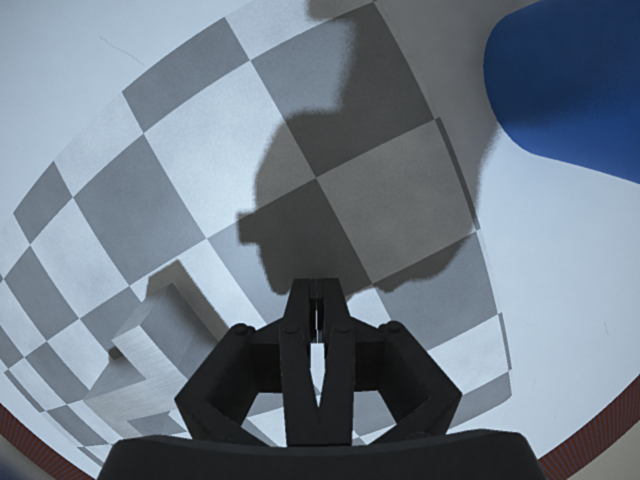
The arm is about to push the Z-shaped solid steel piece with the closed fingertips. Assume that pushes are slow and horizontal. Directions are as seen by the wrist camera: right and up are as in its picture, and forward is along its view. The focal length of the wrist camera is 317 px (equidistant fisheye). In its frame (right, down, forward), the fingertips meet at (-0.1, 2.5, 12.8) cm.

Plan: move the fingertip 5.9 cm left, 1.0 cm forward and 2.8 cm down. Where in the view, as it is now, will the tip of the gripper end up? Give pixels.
(193, 351)

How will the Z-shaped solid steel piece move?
It slides along with almost no turn.
